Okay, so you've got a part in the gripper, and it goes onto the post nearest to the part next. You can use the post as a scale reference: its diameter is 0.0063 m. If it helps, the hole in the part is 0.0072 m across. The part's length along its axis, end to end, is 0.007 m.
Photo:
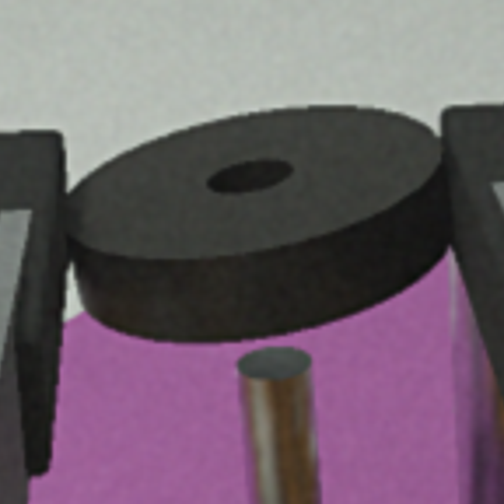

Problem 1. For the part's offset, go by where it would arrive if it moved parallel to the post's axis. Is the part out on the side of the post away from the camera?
Yes
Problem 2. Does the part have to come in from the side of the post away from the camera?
Yes
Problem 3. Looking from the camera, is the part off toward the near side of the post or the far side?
Far side
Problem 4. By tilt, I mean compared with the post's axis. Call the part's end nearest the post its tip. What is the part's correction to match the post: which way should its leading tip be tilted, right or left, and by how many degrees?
Left, 6.2 degrees
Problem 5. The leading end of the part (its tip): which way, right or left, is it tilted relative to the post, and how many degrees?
Right, 6.2°
